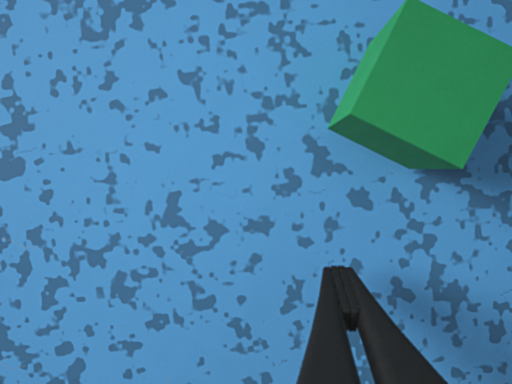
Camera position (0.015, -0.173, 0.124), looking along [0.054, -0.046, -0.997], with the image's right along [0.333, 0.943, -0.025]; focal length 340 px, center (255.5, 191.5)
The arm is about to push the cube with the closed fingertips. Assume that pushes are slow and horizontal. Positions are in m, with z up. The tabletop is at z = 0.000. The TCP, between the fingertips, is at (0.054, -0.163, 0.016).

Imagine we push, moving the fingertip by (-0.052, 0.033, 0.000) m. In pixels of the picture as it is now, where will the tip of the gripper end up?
(383, 85)

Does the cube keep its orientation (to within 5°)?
No
